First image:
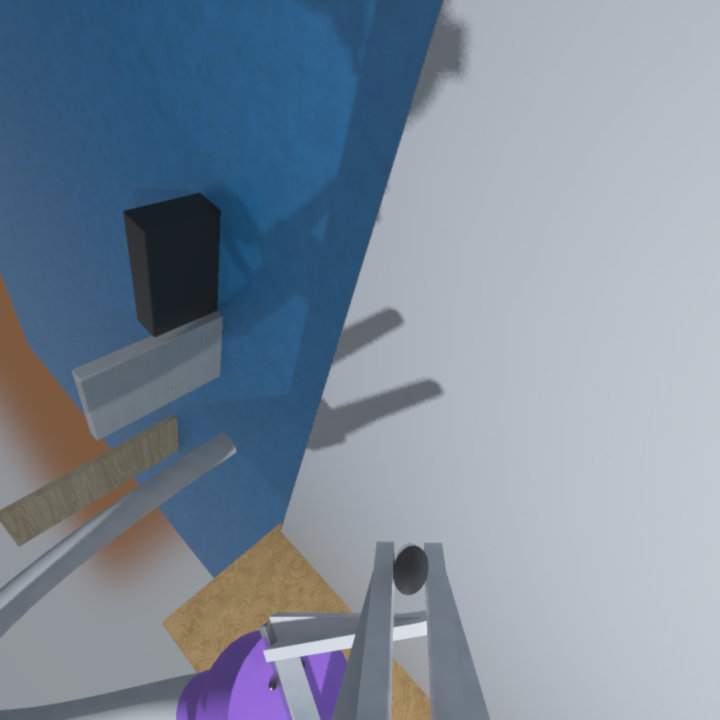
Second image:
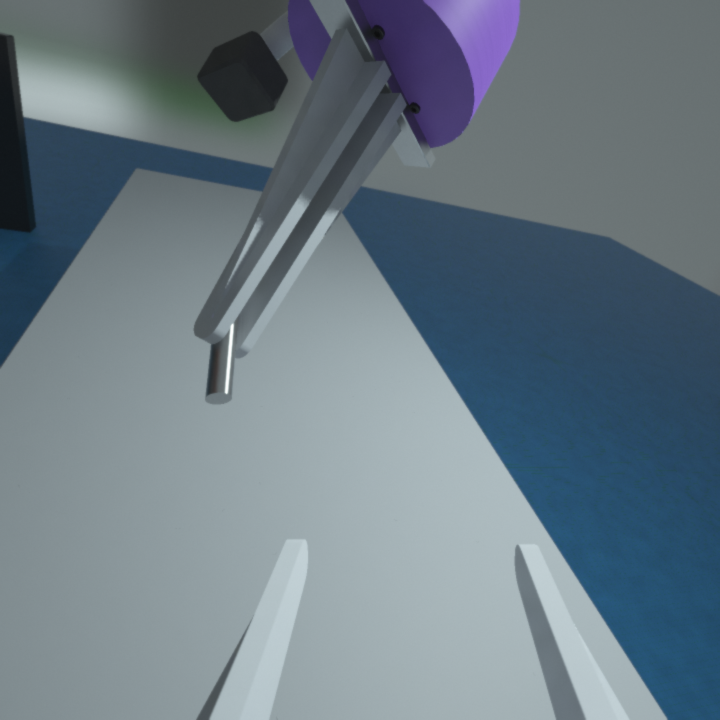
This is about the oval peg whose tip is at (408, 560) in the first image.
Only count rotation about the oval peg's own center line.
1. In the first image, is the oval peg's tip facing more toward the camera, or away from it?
away
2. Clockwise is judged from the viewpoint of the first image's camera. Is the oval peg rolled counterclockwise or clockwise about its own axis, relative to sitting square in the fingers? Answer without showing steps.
clockwise
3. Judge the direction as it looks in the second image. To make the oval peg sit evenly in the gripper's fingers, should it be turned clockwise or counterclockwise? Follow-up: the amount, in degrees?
18 degrees clockwise
